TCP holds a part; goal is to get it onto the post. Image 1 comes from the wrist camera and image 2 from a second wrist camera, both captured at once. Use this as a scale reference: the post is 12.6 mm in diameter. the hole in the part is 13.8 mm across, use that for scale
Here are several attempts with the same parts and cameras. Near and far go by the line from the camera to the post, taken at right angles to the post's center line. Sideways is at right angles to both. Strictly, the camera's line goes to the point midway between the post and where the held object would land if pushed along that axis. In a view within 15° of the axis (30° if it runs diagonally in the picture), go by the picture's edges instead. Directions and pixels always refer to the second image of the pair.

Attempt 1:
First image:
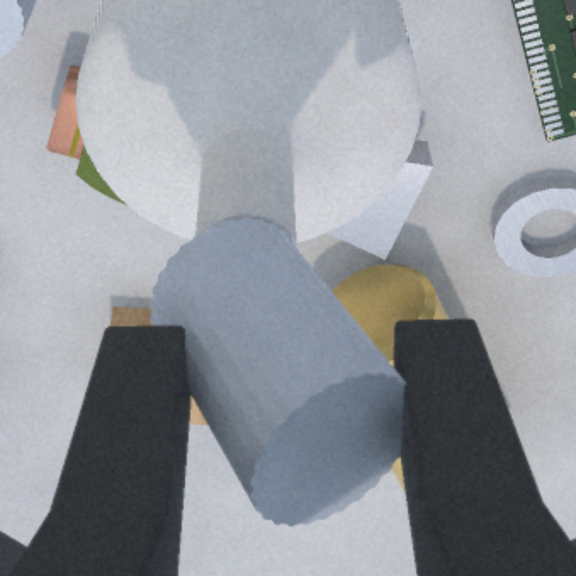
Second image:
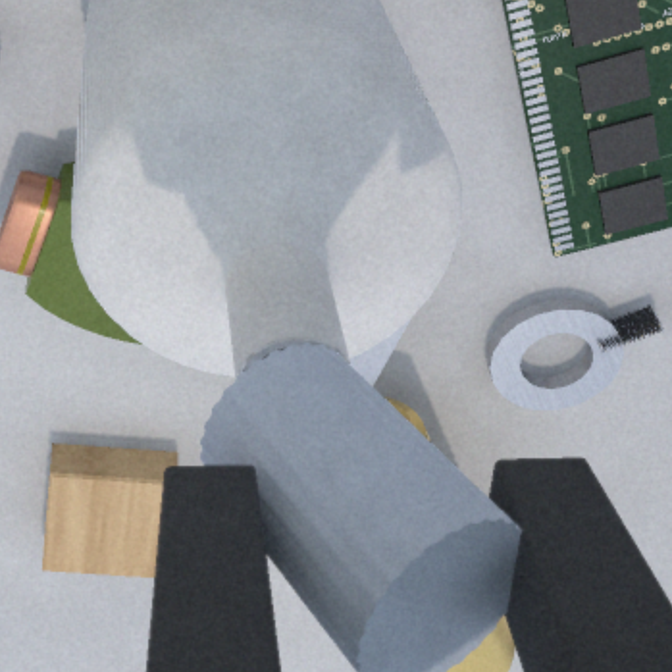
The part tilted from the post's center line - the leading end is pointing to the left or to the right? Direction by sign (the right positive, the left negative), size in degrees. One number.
-27

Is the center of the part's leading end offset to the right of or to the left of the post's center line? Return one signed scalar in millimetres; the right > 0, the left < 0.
-2

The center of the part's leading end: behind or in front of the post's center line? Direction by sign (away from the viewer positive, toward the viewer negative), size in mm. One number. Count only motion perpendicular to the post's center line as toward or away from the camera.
-1
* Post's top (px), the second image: (294,383)
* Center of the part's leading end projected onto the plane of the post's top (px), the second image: (271,383)

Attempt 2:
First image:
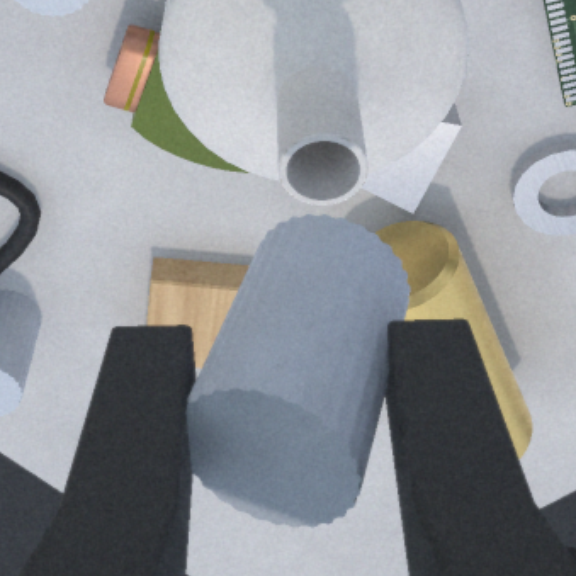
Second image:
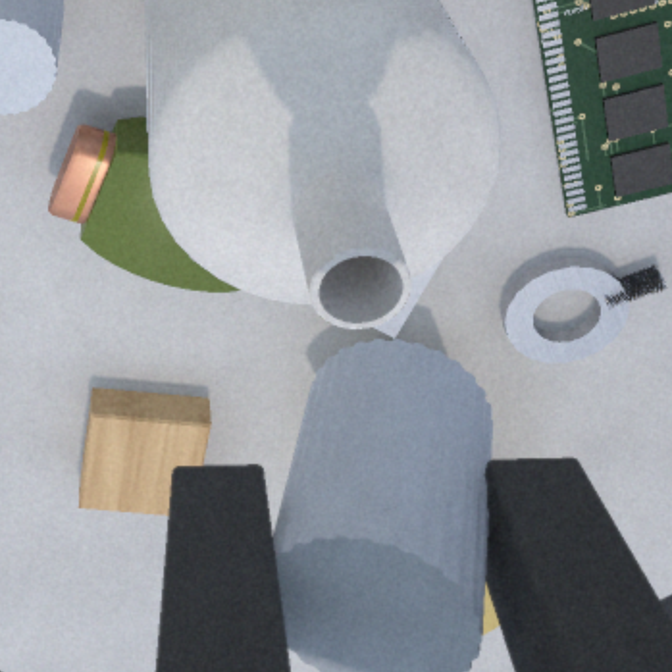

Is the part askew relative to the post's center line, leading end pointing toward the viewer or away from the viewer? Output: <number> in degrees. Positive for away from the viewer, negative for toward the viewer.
6

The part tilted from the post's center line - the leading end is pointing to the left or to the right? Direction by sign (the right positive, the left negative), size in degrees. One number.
17

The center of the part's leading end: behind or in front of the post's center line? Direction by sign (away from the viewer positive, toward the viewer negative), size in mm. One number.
-2
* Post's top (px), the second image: (360,290)
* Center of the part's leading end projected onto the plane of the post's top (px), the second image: (360,276)

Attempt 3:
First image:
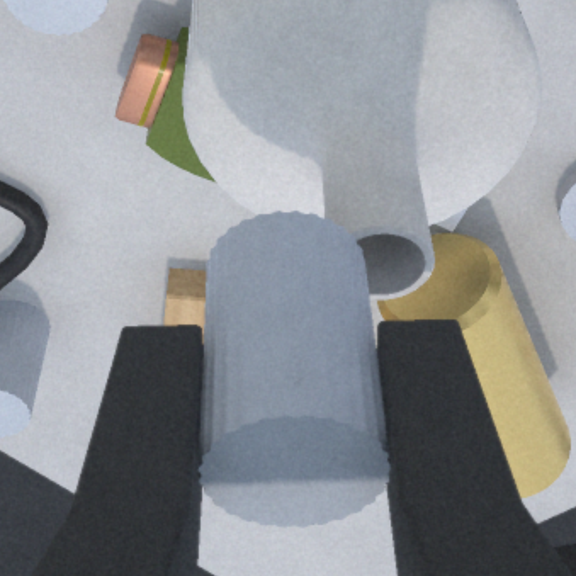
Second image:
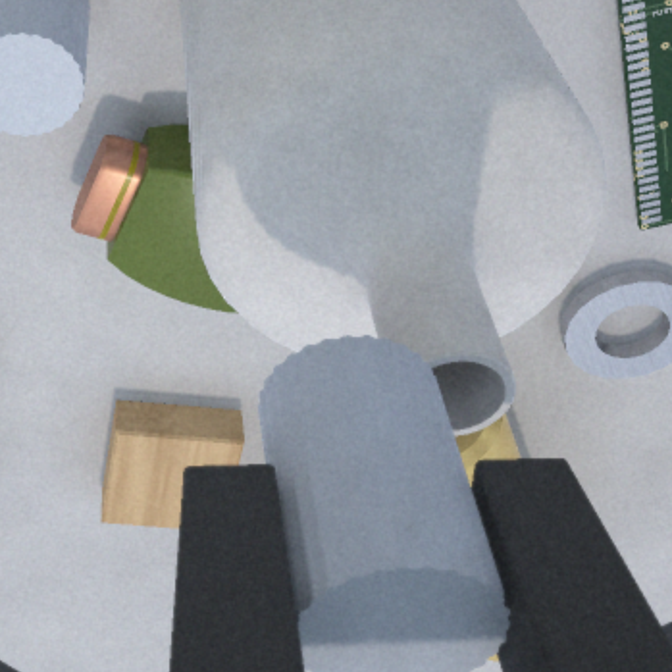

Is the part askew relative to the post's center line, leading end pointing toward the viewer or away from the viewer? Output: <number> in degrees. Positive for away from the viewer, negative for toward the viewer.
-1

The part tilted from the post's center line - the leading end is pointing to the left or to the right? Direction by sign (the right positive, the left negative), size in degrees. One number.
-1

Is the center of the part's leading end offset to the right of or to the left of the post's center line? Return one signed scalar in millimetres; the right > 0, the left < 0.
-11
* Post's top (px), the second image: (455,396)
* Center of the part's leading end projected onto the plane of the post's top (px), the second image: (346,397)

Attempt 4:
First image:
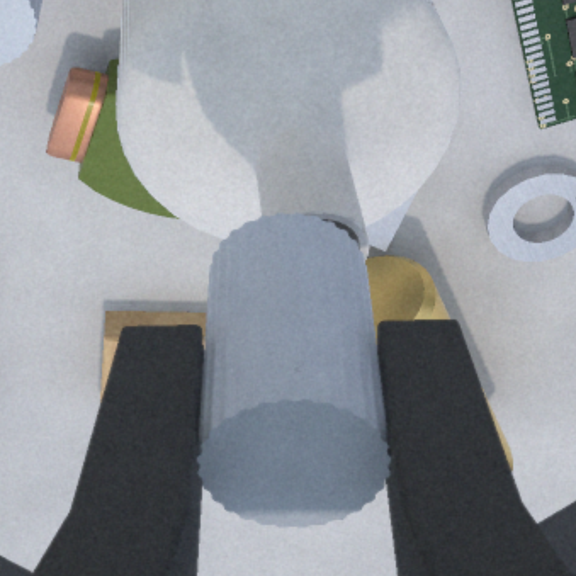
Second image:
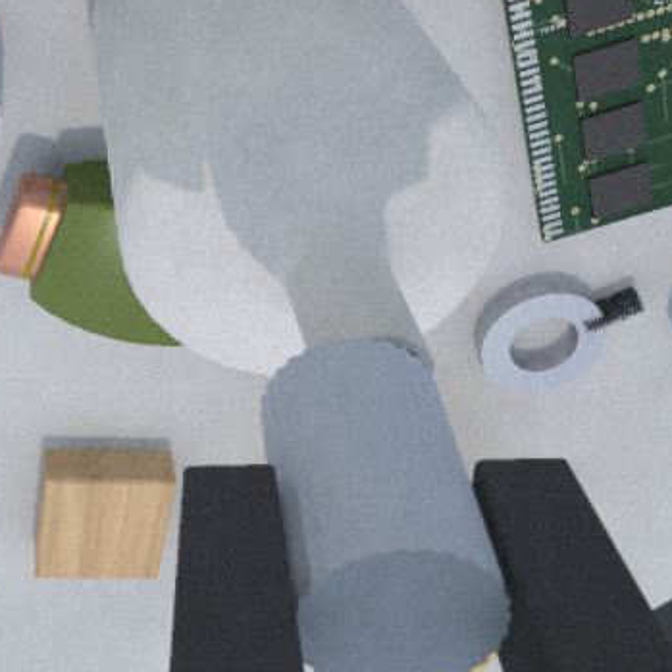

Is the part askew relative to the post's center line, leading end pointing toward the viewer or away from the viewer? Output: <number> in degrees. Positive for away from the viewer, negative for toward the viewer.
2

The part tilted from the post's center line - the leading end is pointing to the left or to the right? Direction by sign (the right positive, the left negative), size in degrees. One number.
5

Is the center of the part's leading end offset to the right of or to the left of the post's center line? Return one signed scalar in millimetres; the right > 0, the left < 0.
-4
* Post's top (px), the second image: (378,382)
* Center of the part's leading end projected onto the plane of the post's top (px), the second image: (341,385)
